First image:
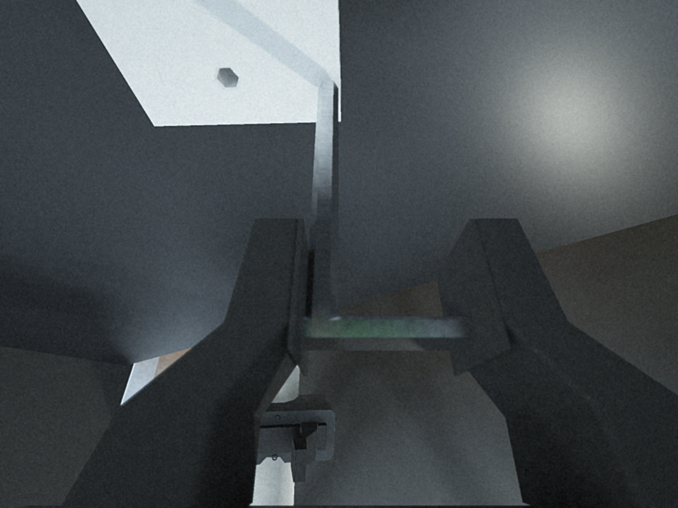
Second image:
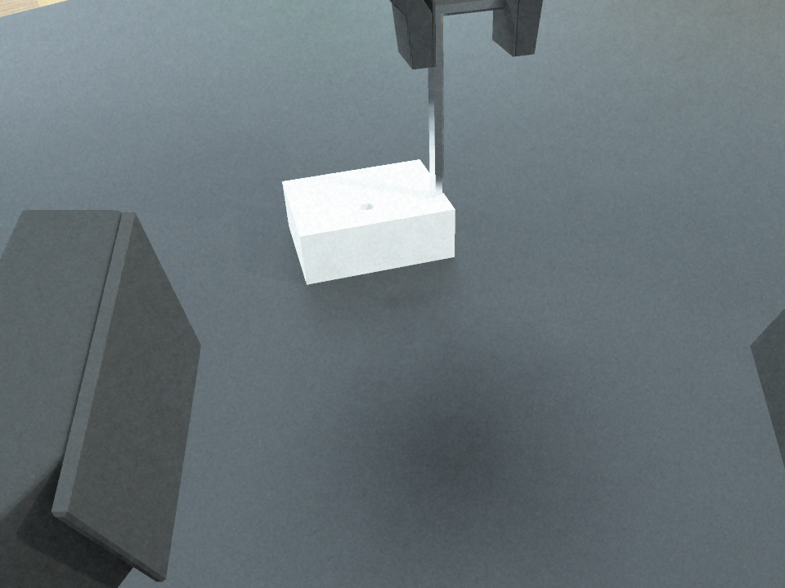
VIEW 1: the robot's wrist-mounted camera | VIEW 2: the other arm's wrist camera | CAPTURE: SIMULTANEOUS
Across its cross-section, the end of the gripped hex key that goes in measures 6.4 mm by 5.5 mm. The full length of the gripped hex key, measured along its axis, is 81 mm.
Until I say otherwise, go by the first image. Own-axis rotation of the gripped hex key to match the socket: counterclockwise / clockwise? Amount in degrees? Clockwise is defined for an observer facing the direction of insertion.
Counterclockwise, 2°

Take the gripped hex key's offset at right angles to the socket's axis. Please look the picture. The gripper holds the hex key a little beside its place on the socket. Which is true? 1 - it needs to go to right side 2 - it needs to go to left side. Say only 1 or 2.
2

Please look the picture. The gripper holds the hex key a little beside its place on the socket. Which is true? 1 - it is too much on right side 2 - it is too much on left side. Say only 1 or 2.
1
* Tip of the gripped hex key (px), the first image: (328, 87)
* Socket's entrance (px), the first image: (227, 79)
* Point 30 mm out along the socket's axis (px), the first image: (206, 144)
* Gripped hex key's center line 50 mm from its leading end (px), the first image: (324, 214)
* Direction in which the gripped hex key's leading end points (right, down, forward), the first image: [0.00, -0.86, 0.52]
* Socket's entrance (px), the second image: (366, 205)
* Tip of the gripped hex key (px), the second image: (437, 192)
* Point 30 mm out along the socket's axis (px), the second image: (361, 141)
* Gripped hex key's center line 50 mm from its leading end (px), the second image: (435, 80)
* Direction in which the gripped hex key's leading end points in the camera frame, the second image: [0.05, 0.81, 0.58]
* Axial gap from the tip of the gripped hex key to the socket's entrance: 0.20 cm
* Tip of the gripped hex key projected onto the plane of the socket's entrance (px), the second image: (437, 196)
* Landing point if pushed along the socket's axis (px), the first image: (328, 84)
